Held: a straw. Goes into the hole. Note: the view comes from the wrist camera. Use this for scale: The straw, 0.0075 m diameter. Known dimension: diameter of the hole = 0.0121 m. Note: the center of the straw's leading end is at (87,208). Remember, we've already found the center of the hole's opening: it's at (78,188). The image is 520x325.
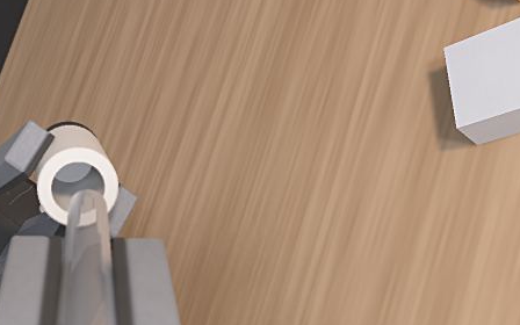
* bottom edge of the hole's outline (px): (78,214)
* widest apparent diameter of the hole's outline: 54 px
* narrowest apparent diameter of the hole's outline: 52 px
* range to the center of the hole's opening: 16.2 cm
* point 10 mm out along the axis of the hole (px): (81,199)
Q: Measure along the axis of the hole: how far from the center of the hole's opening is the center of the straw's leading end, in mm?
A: Unclear from nearly end-on: probably 12 to 30 mm. A look from the side would help.
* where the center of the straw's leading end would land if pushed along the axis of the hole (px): (79,181)
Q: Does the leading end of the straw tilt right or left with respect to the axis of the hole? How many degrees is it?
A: right, 5.3°
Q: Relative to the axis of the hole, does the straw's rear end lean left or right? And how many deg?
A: left, 5.3°
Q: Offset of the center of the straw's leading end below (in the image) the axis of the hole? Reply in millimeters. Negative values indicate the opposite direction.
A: -1.5
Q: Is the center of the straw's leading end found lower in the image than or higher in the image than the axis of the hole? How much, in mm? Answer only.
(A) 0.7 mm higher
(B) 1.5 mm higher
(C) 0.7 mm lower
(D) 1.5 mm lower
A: B
